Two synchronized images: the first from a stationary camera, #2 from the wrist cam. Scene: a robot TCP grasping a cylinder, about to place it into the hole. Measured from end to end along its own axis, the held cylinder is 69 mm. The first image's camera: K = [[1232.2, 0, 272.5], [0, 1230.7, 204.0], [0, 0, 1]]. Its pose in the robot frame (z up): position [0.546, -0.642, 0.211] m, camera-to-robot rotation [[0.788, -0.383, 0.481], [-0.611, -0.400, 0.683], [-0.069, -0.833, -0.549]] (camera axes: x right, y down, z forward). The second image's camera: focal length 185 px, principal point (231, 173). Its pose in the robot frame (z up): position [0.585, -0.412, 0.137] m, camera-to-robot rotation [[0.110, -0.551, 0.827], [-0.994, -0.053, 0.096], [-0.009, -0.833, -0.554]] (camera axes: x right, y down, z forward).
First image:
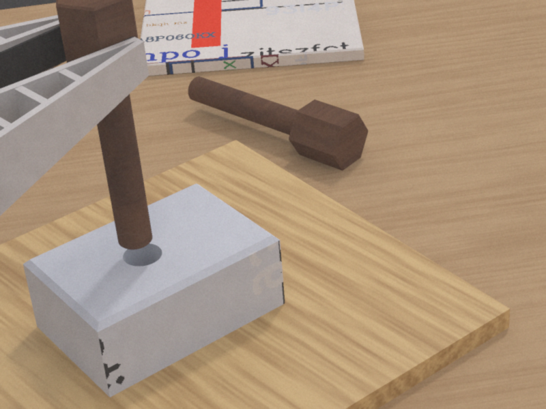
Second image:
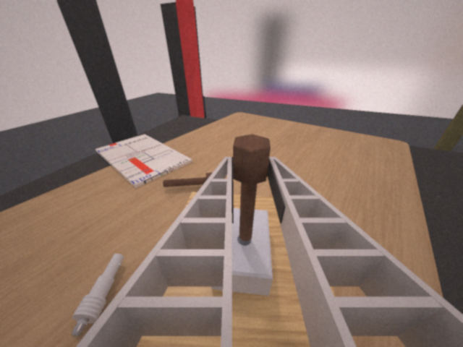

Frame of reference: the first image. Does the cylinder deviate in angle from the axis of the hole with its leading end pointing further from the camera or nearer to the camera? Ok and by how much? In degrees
1° further

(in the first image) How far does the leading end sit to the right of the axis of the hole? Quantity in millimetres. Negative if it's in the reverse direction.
-1.2

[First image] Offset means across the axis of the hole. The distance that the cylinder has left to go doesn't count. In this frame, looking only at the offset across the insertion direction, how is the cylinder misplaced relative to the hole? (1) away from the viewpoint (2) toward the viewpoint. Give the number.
2

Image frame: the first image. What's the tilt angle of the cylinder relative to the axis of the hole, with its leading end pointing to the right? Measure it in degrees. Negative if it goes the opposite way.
1

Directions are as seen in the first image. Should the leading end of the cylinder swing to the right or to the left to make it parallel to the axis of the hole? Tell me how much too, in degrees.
1° left
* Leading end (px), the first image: (135, 240)
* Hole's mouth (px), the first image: (142, 254)
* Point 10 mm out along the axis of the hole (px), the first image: (137, 222)
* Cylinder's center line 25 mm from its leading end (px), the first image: (121, 157)
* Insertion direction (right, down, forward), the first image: [0.07, 0.83, 0.55]
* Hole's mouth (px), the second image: (244, 239)
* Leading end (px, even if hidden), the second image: (245, 236)
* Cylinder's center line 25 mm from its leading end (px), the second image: (247, 209)
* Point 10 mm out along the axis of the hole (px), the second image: (244, 229)
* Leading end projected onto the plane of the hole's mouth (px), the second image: (245, 241)
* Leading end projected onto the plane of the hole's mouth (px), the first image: (138, 258)
